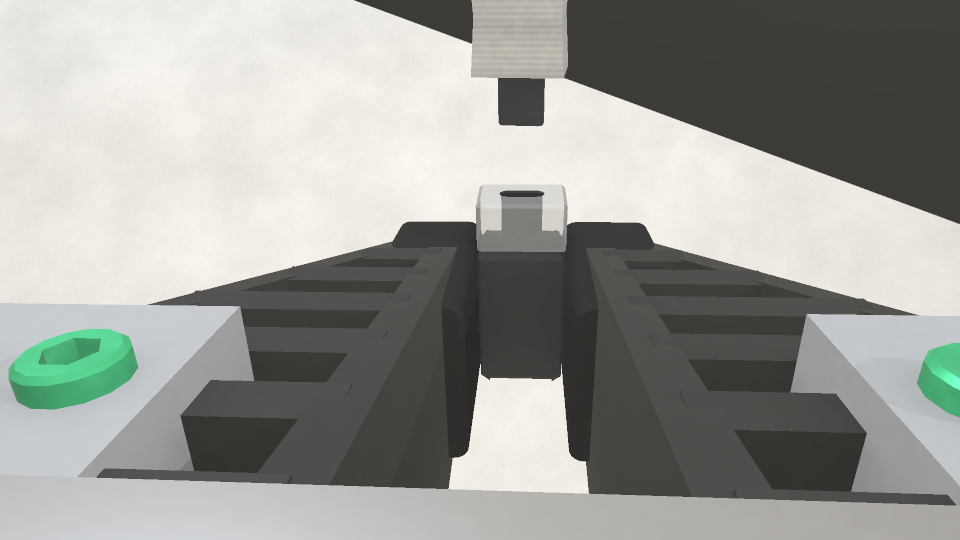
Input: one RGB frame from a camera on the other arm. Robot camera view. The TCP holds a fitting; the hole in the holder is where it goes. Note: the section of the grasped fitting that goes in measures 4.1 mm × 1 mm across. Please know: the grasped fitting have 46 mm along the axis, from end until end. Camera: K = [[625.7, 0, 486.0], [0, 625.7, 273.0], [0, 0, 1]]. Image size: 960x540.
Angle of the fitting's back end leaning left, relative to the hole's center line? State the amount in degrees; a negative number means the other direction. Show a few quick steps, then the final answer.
Tip at [521, 124]
10 mm back along its center line: [521, 2]
If it were straight, that would be at [521, 2]
The difference has a component of 0.0 px left
At about 12.29 px/mm, that's 0.0 / 12.29 = 0.0 mm
Its back end leans asin(0.0 / 10) = 0° that way
Answer: 0
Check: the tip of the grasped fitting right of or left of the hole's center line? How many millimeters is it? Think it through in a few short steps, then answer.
Tip at [521, 124], hole at [521, 193]
Gap along the axis ≈ 10.6 mm
Pushed straight in, it lands at [520, 233]
Its miss has a component of 1.1 px left
Scale that way ≈ 9.58 px/mm
Offset = 1.1 / 9.58 = 0.1 mm
Answer: left, 0.1 mm
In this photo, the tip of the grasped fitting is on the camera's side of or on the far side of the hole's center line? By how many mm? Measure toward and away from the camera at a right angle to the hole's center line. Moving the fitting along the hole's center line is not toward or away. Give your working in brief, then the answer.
Tip at [521, 124], hole at [521, 193]
Gap along the axis ≈ 10.6 mm
Pushed straight in, it lands at [520, 233]
Its miss has a component of 39.7 px towards the camera
Scale that way ≈ 3.66 px/mm
Offset = 39.7 / 3.66 = 10.8 mm
Answer: camera's side, 10.8 mm
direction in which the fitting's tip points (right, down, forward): [0.02, 0.88, 0.47]
